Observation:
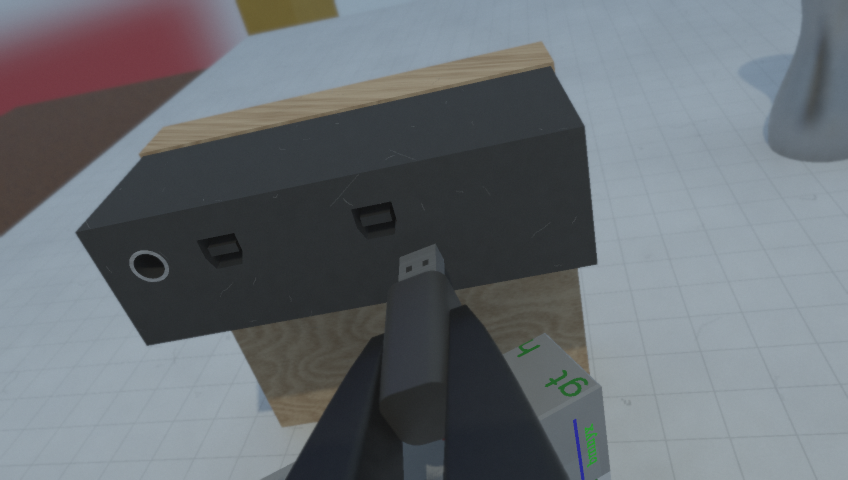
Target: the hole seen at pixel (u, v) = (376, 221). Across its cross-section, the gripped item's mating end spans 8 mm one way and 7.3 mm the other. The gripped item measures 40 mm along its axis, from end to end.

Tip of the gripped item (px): [424, 263]
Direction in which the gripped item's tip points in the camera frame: [0.00, -0.54, 0.84]
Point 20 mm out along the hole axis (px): [368, 278]
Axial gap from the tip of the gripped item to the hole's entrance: 5.3 mm
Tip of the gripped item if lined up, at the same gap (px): [374, 235]
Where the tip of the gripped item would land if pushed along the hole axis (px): [424, 249]
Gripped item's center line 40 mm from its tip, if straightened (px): [425, 413]
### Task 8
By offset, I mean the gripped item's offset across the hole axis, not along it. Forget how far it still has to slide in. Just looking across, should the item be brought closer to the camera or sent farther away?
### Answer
closer
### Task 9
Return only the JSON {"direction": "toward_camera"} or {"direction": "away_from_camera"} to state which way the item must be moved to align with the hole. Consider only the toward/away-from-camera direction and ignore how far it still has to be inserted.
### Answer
{"direction": "toward_camera"}
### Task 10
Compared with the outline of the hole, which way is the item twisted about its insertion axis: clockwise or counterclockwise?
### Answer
It's twisted counterclockwise.
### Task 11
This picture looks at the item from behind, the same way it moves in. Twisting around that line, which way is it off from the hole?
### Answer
Counterclockwise.
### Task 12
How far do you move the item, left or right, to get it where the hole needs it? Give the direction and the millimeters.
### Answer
10.6 mm left
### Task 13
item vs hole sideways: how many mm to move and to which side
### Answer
10.6 mm, left
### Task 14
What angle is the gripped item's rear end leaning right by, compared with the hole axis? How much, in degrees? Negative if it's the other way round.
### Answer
0
